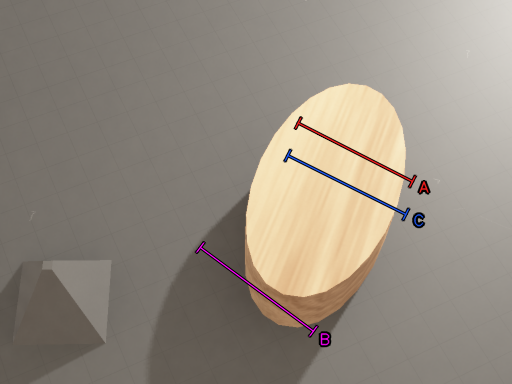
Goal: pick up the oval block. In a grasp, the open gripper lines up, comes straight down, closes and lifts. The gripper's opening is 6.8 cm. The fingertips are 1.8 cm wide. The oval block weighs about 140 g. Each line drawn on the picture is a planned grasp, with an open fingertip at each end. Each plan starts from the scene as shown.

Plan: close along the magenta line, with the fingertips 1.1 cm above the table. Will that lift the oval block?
No

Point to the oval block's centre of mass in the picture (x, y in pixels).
(324, 200)

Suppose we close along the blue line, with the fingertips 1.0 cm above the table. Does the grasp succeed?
No.
